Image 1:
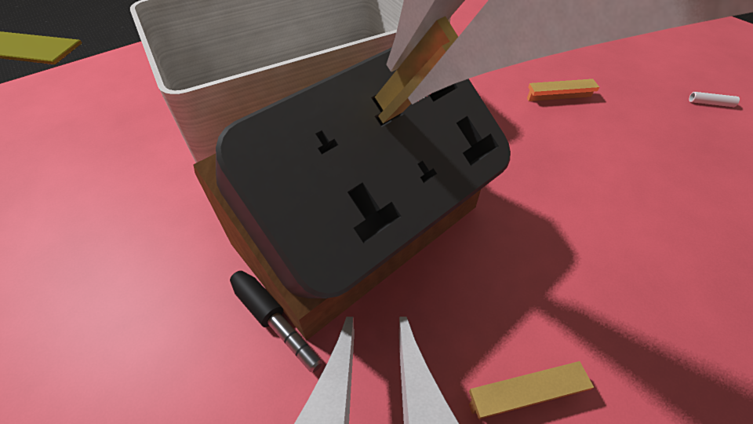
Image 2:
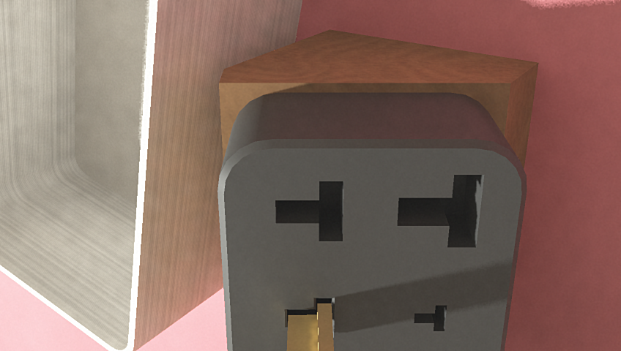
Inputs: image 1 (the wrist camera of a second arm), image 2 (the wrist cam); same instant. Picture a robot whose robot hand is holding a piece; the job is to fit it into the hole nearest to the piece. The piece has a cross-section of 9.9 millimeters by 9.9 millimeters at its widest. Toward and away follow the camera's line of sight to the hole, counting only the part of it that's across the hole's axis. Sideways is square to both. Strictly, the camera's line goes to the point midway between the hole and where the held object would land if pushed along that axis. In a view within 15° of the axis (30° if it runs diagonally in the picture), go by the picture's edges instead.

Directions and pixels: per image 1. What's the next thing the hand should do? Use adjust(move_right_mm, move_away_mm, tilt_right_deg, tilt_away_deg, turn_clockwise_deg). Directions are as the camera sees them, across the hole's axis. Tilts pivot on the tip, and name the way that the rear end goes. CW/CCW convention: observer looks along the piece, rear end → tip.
adjust(0.0, 0.0, 0, 0, 0)
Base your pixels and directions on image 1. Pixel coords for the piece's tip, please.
(385,106)
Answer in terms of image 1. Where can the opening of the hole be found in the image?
(384,107)
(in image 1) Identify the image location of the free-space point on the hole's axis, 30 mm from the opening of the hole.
(421,65)
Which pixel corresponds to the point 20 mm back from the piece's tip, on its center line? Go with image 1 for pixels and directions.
(409,79)
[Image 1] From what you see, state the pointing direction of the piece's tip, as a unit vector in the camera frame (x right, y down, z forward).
[-0.37, 0.19, 0.91]
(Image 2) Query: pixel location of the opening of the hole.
(309,318)
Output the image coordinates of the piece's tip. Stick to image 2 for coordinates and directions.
(309,321)
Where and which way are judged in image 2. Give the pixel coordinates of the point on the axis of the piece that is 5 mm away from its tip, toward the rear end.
(309,334)
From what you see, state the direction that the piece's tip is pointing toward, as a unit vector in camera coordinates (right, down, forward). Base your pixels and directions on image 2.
[-0.01, -0.42, 0.91]
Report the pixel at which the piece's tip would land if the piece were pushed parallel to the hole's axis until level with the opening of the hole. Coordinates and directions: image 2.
(309,318)
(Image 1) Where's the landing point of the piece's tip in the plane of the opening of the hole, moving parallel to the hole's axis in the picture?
(384,107)
